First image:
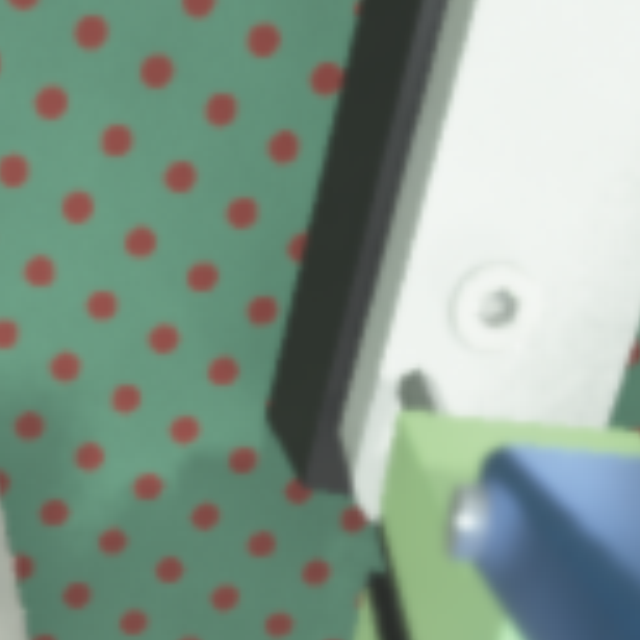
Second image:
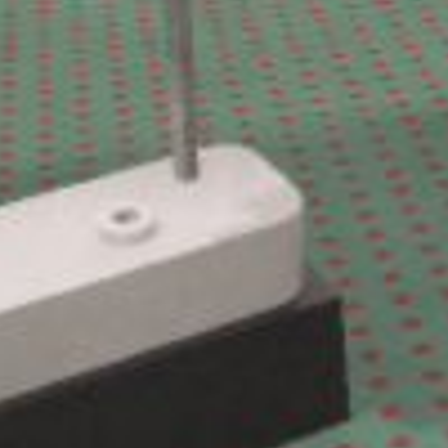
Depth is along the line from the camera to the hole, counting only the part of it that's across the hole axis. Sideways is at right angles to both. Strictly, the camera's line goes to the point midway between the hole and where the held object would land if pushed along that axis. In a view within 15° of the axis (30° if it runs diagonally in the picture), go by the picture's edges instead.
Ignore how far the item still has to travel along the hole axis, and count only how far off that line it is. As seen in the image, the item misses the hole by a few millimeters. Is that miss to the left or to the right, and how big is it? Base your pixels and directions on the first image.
To the left, 11.4 mm
